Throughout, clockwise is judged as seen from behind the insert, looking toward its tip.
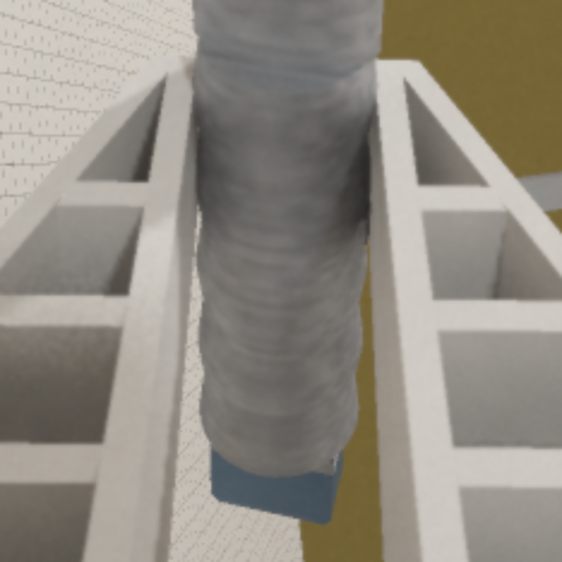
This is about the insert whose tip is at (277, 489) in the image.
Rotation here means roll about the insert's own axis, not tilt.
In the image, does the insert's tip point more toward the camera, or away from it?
away
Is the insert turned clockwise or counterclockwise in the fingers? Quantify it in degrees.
clockwise, 13°
